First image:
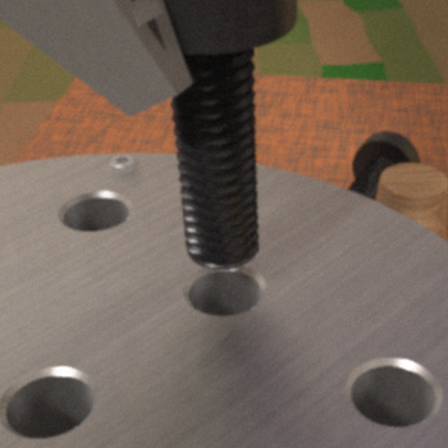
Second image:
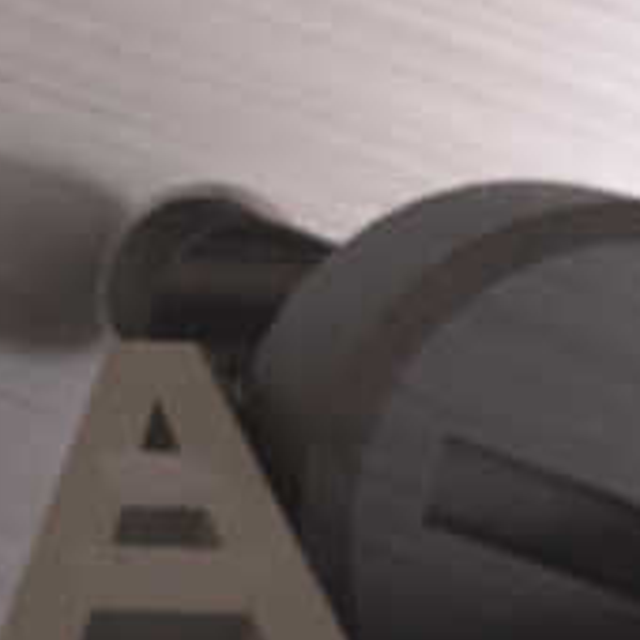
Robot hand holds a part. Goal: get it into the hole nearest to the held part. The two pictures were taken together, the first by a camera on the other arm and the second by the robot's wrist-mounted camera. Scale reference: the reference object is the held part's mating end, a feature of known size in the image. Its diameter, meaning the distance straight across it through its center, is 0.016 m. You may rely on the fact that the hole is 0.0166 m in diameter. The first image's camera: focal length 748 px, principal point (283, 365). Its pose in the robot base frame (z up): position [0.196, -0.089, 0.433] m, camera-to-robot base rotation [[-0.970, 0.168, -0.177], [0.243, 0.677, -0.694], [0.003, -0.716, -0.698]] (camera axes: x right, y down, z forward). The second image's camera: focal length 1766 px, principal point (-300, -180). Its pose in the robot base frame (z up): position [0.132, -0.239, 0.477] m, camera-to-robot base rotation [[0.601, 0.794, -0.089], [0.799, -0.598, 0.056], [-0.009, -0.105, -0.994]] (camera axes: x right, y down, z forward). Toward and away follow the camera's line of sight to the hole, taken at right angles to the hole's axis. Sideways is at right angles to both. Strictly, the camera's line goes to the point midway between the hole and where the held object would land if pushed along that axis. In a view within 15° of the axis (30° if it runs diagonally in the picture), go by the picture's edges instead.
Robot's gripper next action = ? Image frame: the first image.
It's lined up and straight, so guide it straight in.
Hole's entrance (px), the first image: (224, 288)
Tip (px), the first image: (222, 249)
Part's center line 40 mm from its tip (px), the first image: (210, 64)
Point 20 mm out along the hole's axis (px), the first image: (219, 212)
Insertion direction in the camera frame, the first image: [0.00, 0.72, 0.70]
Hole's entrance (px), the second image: (210, 298)
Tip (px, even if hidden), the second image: (249, 319)
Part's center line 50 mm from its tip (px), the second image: (558, 499)
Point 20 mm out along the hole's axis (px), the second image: (287, 343)
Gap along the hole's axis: 11 mm
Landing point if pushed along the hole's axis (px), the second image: (210, 296)
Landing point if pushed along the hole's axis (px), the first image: (225, 289)
